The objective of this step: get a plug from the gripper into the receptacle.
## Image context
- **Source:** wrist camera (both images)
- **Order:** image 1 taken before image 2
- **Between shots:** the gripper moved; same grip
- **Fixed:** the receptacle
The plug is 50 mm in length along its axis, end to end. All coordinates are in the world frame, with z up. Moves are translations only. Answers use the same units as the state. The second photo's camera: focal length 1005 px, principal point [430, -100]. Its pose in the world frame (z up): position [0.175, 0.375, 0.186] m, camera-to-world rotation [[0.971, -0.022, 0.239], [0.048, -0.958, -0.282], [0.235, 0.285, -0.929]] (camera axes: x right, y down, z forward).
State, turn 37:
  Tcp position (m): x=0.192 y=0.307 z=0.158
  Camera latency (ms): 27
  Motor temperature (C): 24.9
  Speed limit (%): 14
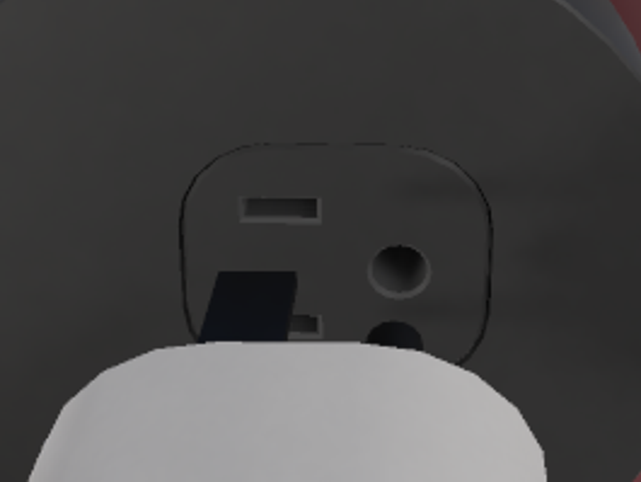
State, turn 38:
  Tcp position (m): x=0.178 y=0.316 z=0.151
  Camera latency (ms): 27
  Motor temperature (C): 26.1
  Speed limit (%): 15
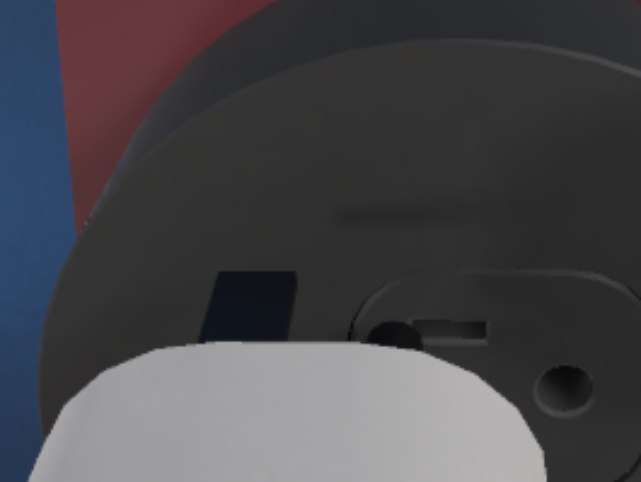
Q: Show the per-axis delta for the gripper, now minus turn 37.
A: x=-0.014 y=0.009 z=-0.007
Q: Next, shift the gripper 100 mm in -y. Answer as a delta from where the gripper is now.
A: x=0.000 y=-0.100 z=0.000
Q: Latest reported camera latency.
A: 27 ms
